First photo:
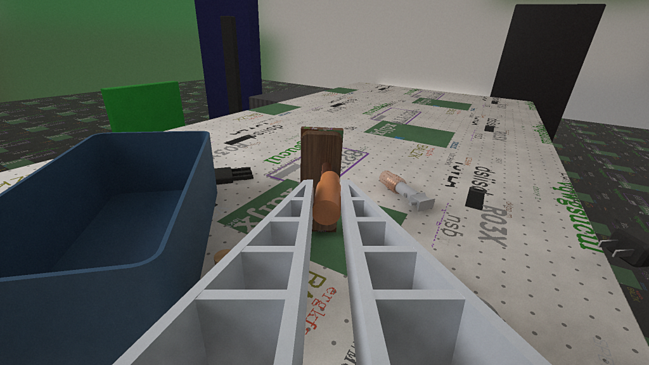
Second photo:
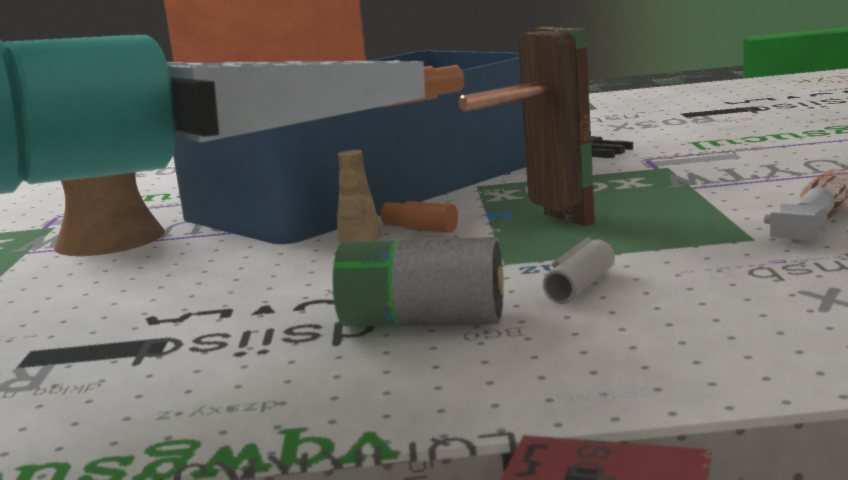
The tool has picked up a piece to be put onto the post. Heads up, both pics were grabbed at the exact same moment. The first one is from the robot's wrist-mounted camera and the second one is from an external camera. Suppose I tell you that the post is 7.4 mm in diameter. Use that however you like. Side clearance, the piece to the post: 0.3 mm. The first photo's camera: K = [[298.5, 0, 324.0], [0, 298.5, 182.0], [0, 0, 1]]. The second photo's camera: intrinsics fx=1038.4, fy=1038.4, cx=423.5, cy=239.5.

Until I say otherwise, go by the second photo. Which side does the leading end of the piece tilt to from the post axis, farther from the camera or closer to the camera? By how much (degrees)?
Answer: Closer, 4 deg
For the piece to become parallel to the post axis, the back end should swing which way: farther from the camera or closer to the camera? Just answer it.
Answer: Closer
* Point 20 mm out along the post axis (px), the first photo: [327, 212]
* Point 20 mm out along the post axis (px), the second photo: [424, 111]
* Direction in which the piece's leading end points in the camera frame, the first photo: [0.07, -0.44, 0.90]
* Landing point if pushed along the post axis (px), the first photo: [330, 178]
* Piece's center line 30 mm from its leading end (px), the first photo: [327, 204]
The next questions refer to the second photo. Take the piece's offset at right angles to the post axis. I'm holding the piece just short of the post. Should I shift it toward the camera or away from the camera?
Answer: I should shift it away from the camera.
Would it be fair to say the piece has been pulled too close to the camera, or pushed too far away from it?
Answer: pulled
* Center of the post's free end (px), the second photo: [462, 104]
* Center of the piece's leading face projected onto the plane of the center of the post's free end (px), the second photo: [461, 77]
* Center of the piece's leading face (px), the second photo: [458, 77]
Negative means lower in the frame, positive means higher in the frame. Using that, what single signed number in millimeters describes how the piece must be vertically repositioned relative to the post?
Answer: -11.8 mm
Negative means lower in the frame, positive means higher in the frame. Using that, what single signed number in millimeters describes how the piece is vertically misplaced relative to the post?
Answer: +11.8 mm
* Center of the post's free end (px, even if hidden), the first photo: [326, 195]
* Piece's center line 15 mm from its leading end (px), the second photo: [428, 82]
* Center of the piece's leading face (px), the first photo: [330, 179]
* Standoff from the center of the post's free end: 1.9 mm
